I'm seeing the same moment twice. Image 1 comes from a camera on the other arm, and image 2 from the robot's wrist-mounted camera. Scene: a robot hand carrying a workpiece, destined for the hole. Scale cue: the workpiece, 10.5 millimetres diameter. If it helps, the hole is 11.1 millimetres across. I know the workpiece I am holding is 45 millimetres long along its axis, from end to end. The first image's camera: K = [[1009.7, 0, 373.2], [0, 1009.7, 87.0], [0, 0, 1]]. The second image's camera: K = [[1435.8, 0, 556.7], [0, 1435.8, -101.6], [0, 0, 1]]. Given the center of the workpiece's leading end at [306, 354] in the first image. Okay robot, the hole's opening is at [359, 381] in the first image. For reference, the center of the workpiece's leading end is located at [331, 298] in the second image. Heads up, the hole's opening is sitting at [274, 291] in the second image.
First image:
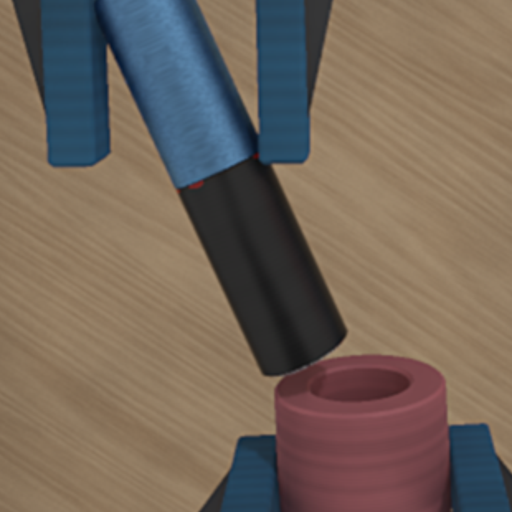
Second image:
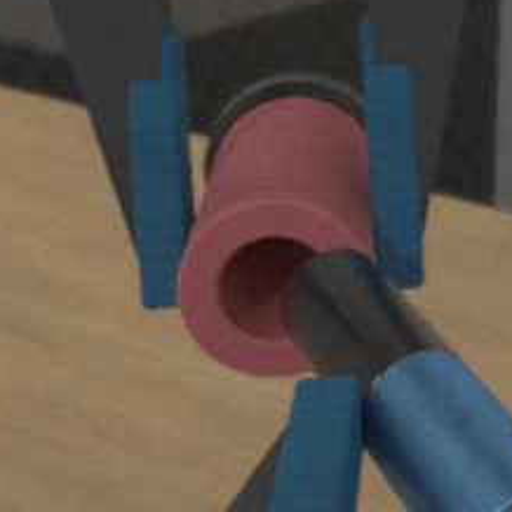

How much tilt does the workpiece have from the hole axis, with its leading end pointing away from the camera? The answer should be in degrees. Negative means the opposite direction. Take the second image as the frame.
4
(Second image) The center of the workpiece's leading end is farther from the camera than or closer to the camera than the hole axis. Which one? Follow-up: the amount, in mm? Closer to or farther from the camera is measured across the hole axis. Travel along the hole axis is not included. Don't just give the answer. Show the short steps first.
The second image: leading end at [331, 298], hole at [274, 291]
The first image: leading end at [306, 354], hole at [359, 381]
Let g be the gap along the axis, d the offset away from the second image's camera, and s the offset to the right in the second image
s ≈ 5.5 mm
In the second image it looks 0.0 mm out along the axis: 0.45 g + 0.89 d - 0.04 s = 0.0
In the first image it looks 3.2 mm out along the axis: 0.94 g + 0.33 d + 0.08 s = 3.2
Solving: g = 3.5 mm, d = -1.5 mm
Final answer: Closer, 1.5 mm
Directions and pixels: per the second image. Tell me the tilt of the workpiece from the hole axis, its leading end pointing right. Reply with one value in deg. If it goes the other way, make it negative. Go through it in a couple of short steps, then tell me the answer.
Leading end at [331, 298]
30 mm back along its center line: [456, 456]
If it were straight, that would be at [312, 485]
The difference has a component of 139.8 px right
At about 13.08 px/mm, that's 139.8 / 13.08 = 10.7 mm
Its back end leans asin(10.7 / 30) = 21° that way, so its leading end points left
Final answer: -21
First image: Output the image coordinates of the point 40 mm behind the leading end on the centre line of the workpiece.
[151, 19]
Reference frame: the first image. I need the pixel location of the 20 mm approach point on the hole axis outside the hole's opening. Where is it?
[350, 202]
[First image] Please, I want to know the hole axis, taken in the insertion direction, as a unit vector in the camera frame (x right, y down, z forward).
[0.05, 1.00, 0.06]
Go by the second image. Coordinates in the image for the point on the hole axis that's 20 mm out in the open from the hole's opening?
[254, 401]
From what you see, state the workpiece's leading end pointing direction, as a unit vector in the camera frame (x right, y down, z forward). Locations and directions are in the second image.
[-0.46, -0.17, 0.87]
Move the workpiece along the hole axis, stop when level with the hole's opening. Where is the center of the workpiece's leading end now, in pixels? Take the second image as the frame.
[333, 281]
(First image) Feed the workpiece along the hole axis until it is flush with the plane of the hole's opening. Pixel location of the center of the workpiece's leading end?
[307, 386]
